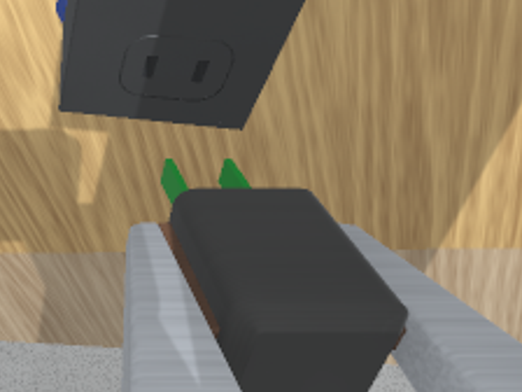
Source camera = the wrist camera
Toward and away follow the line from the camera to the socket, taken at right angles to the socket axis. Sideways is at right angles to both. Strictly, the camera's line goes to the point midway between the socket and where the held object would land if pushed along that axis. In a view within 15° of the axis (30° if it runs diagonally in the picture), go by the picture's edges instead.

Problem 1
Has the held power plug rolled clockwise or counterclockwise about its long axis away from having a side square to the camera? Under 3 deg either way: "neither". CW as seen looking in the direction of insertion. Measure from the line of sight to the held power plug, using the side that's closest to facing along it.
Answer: Clockwise
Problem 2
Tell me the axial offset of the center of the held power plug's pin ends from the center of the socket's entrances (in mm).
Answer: 36.8 mm
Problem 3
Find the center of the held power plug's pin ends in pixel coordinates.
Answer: (194,169)
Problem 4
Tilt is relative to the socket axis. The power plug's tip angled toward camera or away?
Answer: away
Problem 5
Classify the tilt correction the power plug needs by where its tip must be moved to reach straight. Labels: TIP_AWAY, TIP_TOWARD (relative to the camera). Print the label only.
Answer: TIP_TOWARD
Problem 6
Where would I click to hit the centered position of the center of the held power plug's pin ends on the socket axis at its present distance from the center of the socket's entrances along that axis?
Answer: (189,180)
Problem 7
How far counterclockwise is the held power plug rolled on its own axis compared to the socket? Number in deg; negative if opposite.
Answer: 0
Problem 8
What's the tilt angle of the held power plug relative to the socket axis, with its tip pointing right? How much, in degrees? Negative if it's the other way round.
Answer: -14
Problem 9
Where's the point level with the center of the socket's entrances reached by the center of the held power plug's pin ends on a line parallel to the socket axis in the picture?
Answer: (178,58)
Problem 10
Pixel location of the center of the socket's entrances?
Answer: (174,69)
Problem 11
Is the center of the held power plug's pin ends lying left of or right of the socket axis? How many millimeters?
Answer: Right, 1.4 mm
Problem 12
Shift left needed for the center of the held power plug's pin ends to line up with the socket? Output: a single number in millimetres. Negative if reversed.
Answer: +1.4
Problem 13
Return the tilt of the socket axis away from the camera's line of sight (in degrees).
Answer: 42 deg
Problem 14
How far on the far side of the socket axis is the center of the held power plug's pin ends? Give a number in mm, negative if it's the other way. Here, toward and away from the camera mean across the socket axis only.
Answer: -3.6
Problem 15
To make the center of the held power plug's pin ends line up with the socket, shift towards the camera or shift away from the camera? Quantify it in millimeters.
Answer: Away, 3.6 mm
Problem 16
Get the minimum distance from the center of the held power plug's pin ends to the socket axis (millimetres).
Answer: 3.8 mm
